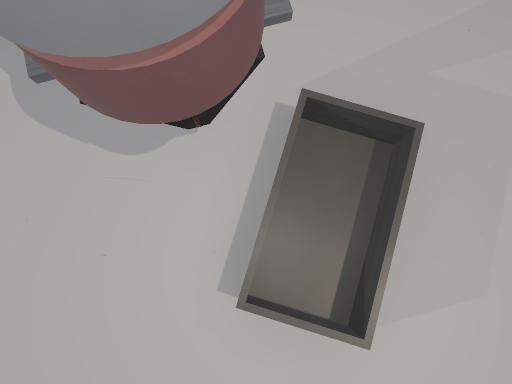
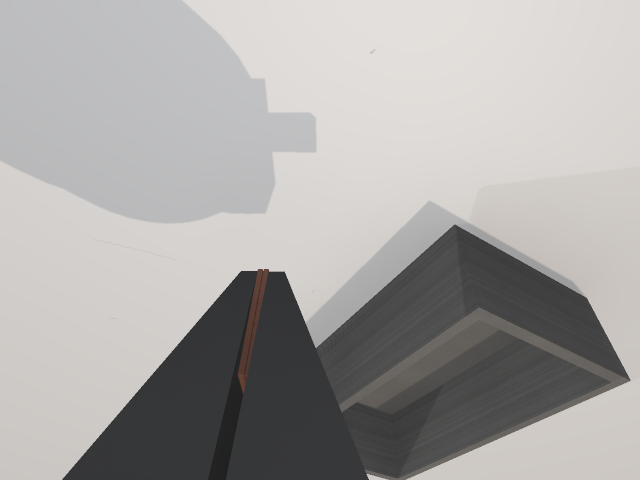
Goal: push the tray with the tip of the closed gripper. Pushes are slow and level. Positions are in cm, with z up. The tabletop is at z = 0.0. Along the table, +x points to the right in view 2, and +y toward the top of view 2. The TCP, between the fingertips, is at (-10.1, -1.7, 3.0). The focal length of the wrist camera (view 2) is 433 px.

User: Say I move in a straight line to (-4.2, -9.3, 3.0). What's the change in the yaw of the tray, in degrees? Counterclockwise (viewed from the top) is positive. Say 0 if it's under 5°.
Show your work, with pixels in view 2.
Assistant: The push goes from (265, 285) to (429, 413).
In view 2, it goes mostly right.
The center of mass is at (420, 368). Projected to the push's height, it's at (425, 407).
The push's line passes through the center of mass.
Pushing right, through the center of mass, slides it with almost no turn.
Answer: 0
